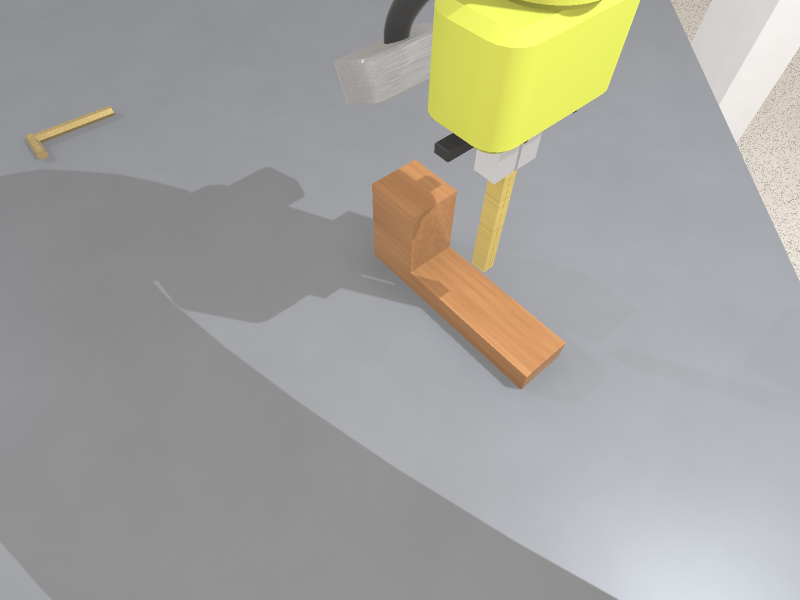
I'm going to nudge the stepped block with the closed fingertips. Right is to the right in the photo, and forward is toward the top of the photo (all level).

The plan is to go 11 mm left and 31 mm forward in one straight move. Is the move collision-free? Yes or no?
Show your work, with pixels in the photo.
Path of the gripper's tip: (482, 265) to (461, 229)
Height above the table: 53 mm to 53 mm
Nothing is in the way.
Answer: Yes
